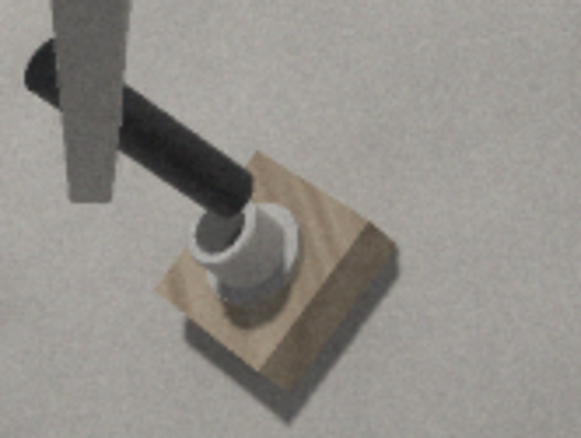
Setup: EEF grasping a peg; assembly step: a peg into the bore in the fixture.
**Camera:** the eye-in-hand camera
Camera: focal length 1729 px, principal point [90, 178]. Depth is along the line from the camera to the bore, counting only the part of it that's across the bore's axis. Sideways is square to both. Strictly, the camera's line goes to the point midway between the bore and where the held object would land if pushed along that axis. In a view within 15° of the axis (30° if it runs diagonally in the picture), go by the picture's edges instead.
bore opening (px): [219, 227]
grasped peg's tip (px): [232, 193]
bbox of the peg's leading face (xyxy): [211, 168, 254, 219]
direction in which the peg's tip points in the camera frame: [0.68, 0.45, 0.58]
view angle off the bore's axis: 44.9°
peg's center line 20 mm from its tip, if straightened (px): [132, 114]
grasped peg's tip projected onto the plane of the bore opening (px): [326, 268]

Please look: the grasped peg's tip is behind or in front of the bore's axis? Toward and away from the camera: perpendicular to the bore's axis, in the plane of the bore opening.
in front

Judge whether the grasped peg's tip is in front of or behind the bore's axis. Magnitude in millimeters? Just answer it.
19.5 mm in front

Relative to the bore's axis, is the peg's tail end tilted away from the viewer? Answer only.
yes

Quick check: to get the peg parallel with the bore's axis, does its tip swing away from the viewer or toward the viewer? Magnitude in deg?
5.4° away
